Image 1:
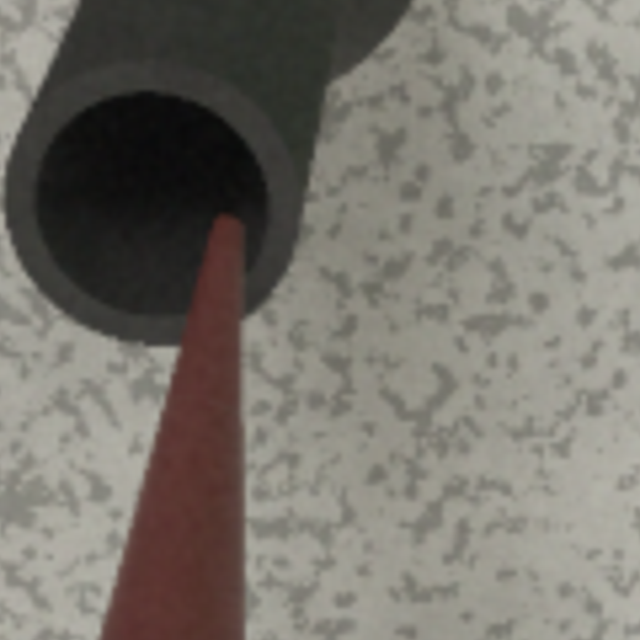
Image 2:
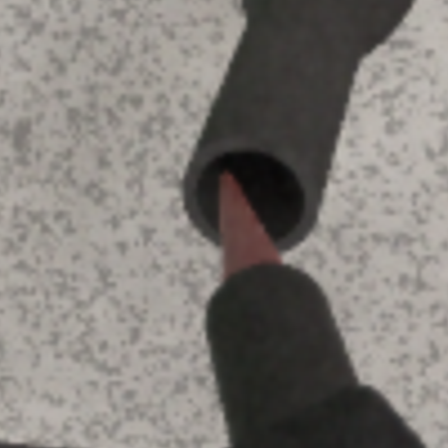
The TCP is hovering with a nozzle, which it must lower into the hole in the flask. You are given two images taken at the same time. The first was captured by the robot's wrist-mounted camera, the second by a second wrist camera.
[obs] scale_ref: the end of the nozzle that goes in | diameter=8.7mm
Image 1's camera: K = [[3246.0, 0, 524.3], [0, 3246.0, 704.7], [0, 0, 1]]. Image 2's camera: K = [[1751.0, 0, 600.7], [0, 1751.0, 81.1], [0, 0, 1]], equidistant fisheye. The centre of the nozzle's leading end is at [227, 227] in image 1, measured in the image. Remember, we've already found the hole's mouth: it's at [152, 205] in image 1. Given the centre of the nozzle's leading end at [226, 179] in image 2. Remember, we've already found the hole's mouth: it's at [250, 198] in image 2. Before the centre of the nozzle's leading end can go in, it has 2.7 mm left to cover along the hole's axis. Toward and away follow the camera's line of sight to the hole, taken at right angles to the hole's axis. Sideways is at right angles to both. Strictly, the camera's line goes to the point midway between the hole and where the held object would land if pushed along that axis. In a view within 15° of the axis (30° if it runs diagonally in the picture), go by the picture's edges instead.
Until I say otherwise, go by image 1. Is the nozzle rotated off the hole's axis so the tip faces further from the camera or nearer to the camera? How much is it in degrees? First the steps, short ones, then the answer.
Tip at [227, 227]
30 mm back along its center line: [180, 586]
If it were straight, that would be at [179, 420]
The difference has a component of 172.4 px further from the camera
At about 17.79 px/mm, that's 172.4 / 17.79 = 9.7 mm
Its tail end leans asin(9.7 / 30) = 19° that way, so its tip points nearer to the camera
=> 19 deg nearer
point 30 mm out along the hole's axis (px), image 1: [91, 392]
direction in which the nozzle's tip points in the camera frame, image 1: [0.02, -0.73, 0.69]
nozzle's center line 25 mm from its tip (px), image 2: [248, 255]
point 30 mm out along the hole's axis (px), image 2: [204, 336]
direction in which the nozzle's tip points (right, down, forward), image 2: [-0.29, -0.28, 0.91]
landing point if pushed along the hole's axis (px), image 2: [230, 168]
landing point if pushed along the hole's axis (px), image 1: [231, 213]
